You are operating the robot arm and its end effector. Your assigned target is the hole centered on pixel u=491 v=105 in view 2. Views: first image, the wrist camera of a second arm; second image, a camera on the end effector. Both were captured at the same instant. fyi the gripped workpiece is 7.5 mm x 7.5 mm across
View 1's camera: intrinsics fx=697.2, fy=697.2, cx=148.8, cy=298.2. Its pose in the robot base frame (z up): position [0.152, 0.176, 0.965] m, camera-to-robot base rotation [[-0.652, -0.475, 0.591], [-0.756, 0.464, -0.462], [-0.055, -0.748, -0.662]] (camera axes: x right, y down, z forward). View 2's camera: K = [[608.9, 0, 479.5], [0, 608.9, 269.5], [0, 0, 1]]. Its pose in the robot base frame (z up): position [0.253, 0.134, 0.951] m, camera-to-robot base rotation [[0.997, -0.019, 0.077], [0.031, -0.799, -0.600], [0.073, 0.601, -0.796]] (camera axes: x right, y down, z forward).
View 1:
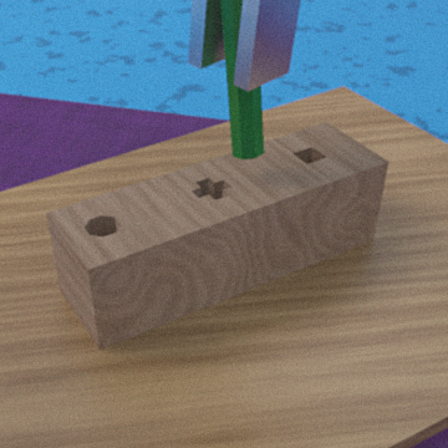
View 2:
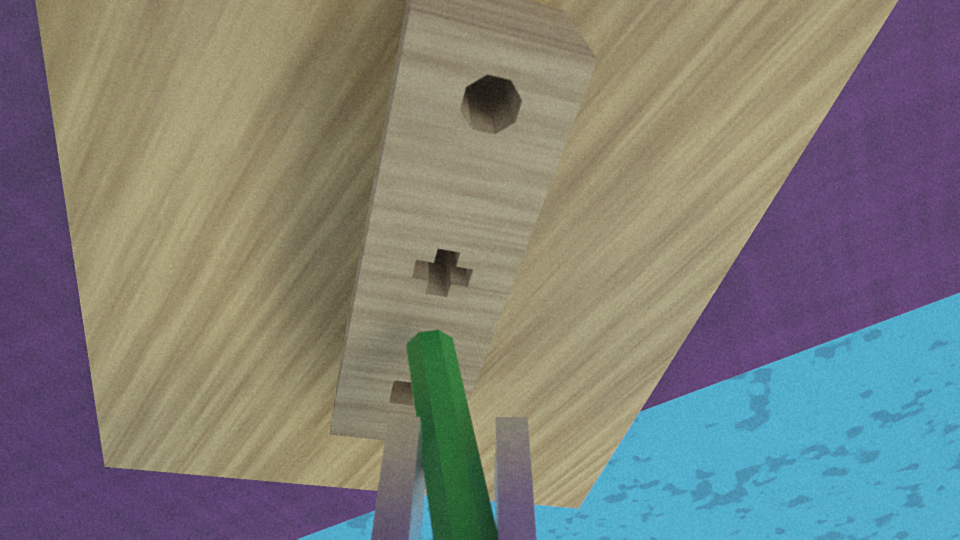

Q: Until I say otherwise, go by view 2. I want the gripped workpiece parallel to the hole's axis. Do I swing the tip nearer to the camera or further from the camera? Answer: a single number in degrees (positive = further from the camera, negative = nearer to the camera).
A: 0

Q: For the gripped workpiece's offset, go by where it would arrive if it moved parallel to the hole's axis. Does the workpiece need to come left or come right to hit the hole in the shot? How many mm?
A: Right, 12 mm

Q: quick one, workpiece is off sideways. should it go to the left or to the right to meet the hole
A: to the right

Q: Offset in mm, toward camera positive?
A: -38 mm

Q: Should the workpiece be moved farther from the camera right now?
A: No

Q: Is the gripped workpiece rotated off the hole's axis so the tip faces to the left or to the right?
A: left

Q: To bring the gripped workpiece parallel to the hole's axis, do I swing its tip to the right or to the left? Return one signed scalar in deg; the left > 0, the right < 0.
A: -7
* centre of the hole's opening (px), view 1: (102, 226)
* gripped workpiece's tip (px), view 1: (248, 152)
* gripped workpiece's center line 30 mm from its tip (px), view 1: (240, 24)
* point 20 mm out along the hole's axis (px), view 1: (93, 148)
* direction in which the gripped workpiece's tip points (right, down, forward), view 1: [0.14, 0.79, 0.59]
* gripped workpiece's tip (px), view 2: (429, 347)
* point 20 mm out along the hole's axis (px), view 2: (507, 176)
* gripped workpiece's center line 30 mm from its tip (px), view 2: (460, 513)
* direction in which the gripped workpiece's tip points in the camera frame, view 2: [-0.19, -0.59, 0.79]
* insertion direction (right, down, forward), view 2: [-0.07, -0.60, 0.80]
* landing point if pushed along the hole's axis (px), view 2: (429, 320)
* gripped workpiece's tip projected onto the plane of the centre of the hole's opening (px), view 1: (246, 176)

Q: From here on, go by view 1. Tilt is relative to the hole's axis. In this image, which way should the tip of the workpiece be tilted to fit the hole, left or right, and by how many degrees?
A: Left, 5 degrees

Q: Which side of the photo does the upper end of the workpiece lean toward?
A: The left.
